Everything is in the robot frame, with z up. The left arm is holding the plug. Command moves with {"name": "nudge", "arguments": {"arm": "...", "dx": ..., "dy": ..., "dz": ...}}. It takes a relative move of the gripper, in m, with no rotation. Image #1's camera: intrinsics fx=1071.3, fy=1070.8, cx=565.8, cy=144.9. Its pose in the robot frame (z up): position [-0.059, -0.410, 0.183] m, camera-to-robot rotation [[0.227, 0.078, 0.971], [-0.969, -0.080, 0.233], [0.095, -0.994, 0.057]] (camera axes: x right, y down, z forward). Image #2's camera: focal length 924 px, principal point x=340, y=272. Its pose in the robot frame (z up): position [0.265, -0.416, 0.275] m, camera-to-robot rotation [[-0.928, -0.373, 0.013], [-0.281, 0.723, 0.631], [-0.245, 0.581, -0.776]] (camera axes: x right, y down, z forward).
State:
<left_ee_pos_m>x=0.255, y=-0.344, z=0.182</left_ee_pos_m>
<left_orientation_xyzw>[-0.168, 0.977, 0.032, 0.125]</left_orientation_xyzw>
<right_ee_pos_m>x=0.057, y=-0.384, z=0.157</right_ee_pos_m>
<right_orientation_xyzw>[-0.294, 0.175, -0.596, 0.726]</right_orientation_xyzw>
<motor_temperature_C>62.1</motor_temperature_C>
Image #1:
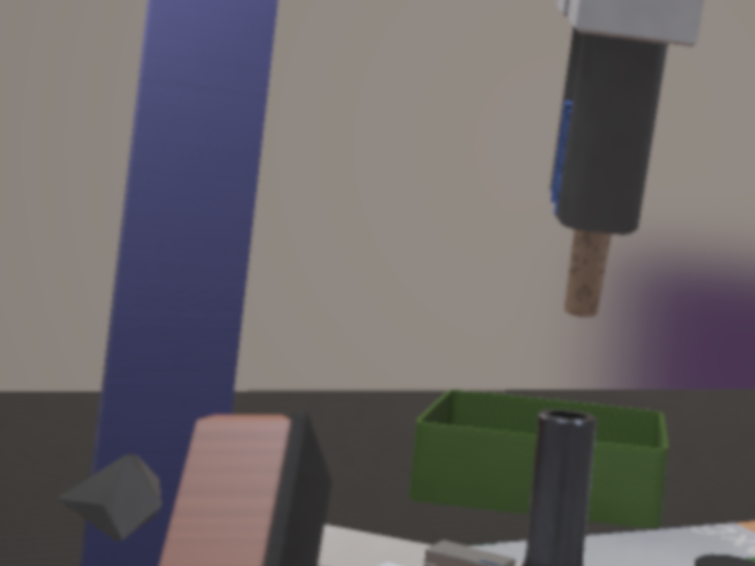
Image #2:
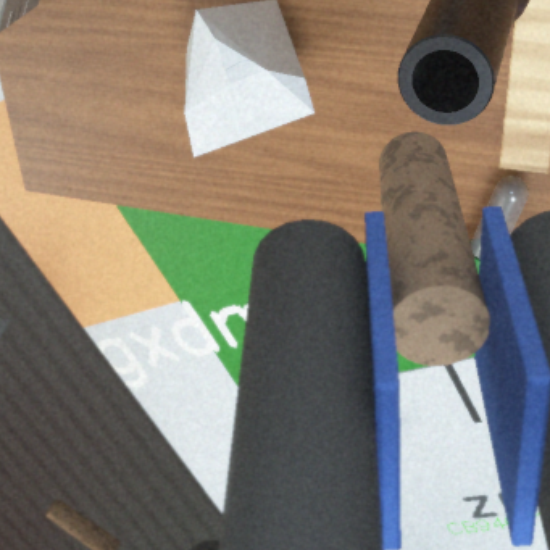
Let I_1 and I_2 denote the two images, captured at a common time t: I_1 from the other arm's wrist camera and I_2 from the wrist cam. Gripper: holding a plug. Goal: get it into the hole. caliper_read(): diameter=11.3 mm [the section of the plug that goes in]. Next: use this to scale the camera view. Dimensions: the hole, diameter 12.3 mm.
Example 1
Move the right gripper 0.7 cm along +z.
{"name": "nudge", "arguments": {"arm": "right", "dx": 0.000, "dy": 0.000, "dz": 0.007}}
